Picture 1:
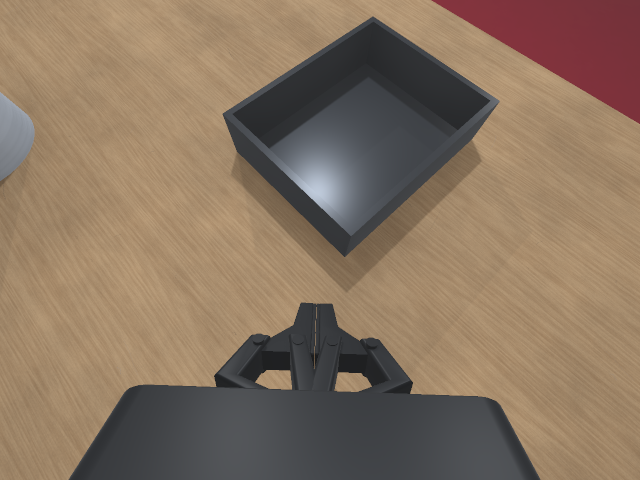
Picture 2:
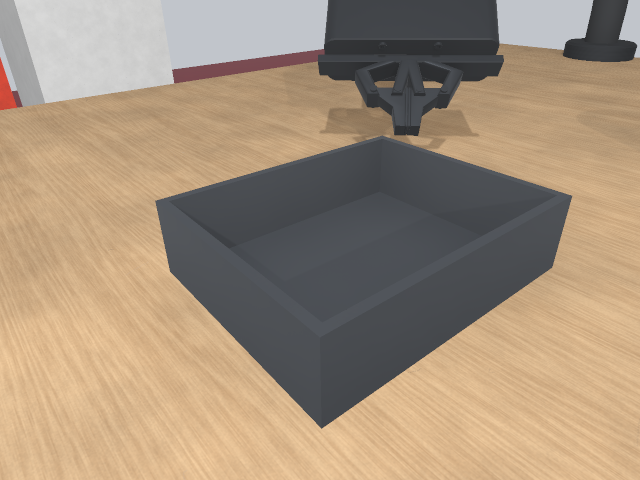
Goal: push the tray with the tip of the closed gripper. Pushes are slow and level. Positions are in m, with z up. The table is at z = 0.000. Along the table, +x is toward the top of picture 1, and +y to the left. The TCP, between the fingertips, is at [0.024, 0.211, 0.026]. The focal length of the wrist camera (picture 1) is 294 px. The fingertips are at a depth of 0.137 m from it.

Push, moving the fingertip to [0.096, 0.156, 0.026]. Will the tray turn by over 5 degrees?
No

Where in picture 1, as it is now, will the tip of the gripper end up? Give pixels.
[414, 180]

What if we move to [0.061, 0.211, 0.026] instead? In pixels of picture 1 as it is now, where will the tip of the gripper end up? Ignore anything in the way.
[316, 237]

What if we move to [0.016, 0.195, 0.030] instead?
[350, 328]
